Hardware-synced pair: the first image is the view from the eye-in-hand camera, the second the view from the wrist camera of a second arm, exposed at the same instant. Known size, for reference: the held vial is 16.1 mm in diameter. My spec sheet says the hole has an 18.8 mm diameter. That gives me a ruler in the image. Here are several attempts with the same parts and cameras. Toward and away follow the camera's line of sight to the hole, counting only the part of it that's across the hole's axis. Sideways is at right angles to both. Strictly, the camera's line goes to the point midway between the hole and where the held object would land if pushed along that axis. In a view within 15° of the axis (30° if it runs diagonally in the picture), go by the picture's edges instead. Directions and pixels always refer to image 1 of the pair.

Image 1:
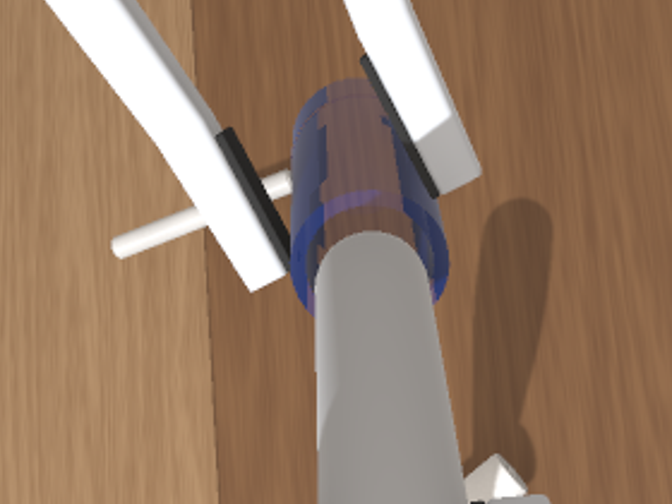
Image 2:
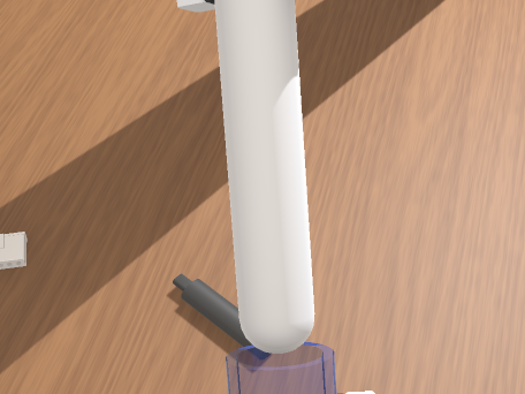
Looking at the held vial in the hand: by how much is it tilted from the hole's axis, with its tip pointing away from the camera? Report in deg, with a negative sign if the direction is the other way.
0

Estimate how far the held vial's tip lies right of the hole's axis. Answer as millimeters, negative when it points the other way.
0.0

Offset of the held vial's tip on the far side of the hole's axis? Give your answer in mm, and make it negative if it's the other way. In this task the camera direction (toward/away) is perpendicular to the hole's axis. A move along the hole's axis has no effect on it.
0.0
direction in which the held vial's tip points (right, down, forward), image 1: [0.04, -0.39, 0.92]

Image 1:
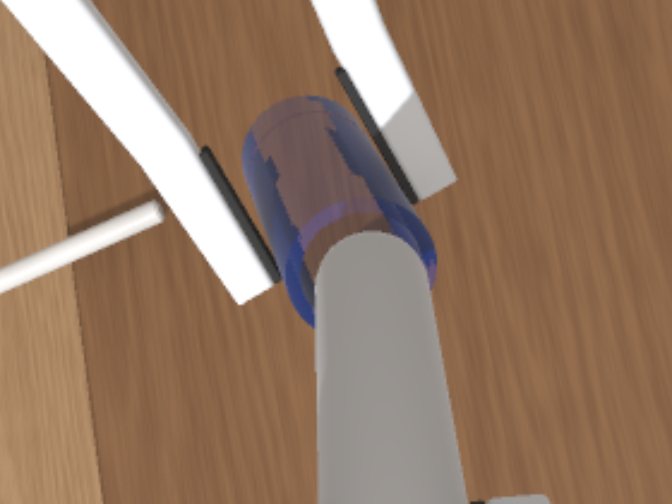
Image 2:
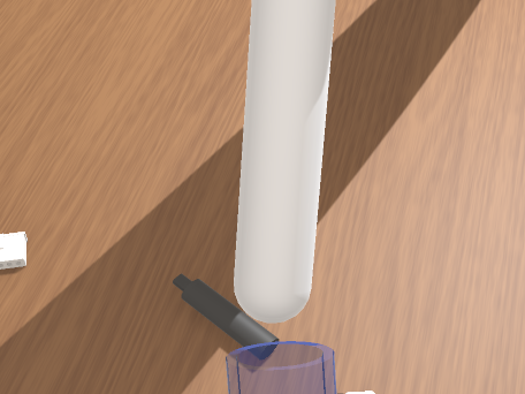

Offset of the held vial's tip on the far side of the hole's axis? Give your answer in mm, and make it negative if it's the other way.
-3.6
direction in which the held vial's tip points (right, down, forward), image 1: [0.04, -0.39, 0.92]

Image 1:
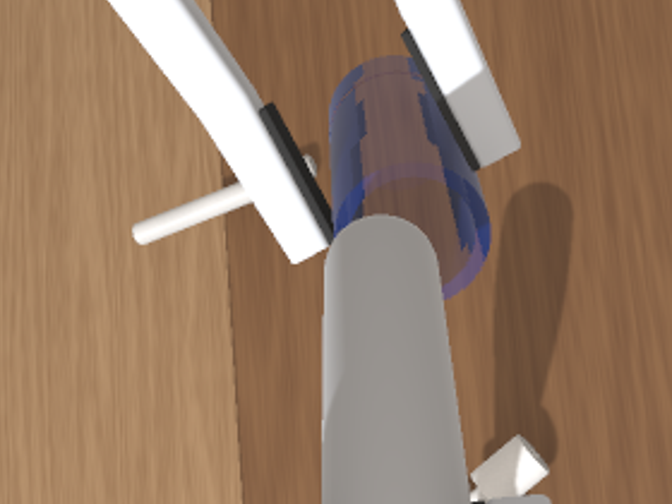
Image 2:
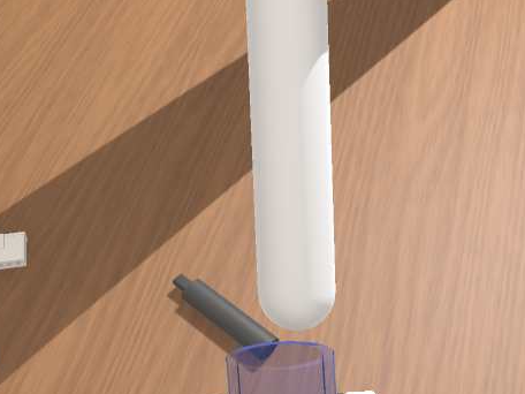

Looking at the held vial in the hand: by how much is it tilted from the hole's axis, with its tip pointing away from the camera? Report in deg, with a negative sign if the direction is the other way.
-2

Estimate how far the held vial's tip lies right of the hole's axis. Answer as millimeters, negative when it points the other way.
-5.0

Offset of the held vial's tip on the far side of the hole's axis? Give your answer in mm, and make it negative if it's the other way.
-1.3
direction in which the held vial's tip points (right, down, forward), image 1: [0.05, -0.42, 0.90]

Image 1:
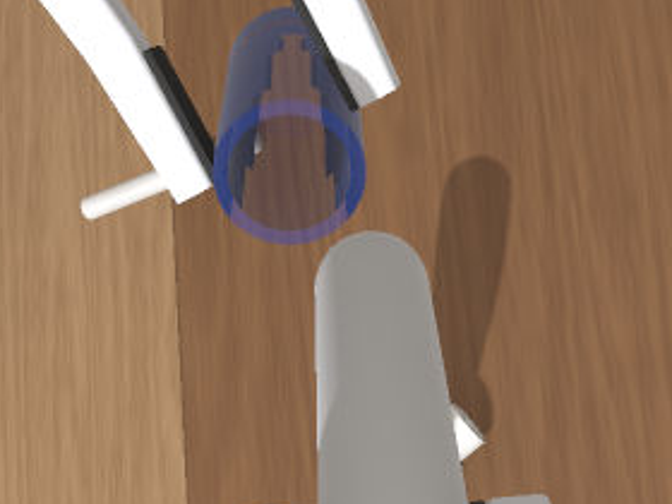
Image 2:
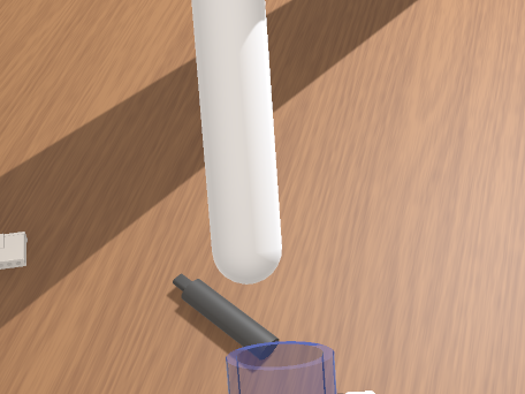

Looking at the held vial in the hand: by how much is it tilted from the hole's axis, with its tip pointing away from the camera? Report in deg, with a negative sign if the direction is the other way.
0

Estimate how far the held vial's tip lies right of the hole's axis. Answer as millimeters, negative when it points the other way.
11.4

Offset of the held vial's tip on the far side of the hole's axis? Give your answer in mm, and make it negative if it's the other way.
10.1
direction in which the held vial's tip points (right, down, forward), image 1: [0.04, -0.39, 0.92]

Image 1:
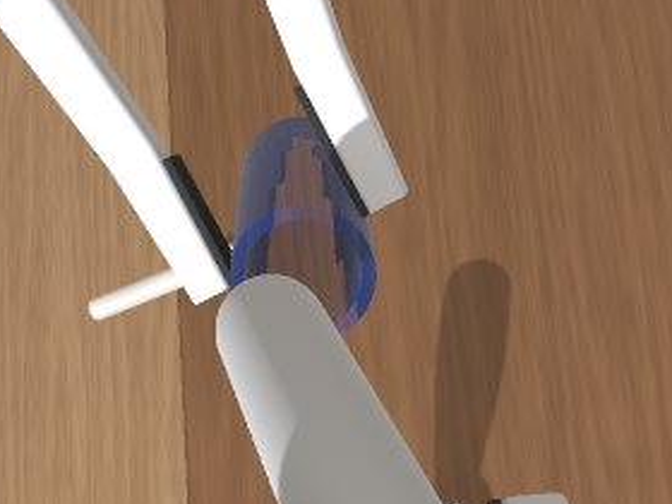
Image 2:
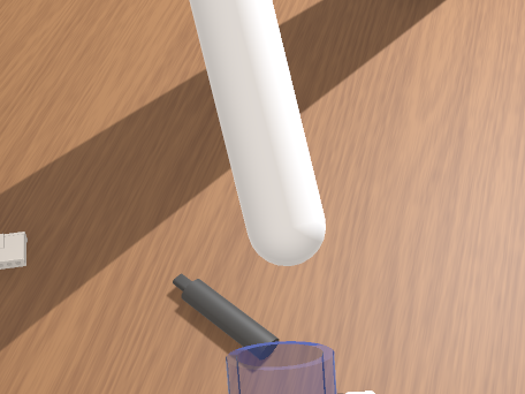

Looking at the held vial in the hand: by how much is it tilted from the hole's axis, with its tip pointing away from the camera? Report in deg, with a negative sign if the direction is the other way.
2

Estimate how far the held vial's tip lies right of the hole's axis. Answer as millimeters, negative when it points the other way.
-6.0

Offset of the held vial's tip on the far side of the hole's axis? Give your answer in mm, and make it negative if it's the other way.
-1.1
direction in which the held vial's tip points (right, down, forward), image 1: [-0.14, -0.30, 0.94]

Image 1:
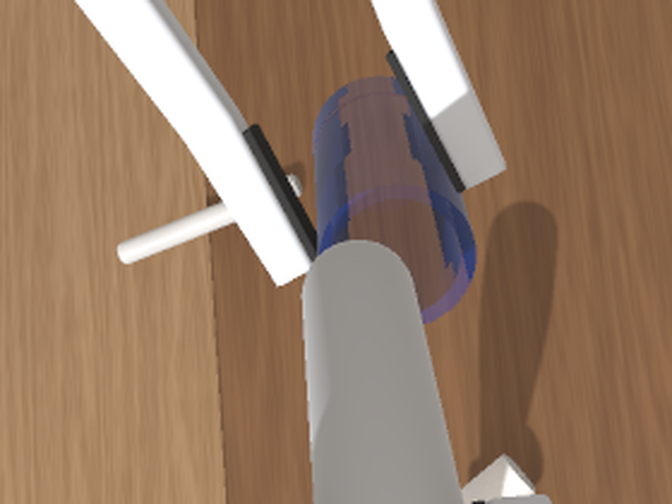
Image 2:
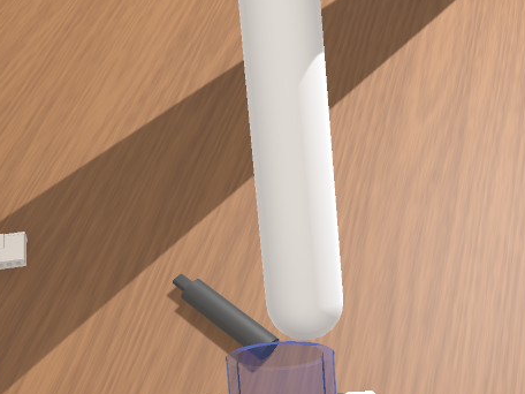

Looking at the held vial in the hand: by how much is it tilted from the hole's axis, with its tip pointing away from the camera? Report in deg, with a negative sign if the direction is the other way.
1

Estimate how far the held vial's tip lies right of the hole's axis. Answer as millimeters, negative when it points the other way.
-6.5

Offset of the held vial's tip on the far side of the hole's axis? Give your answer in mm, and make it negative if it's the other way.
0.3
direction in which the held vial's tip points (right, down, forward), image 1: [0.02, -0.37, 0.93]
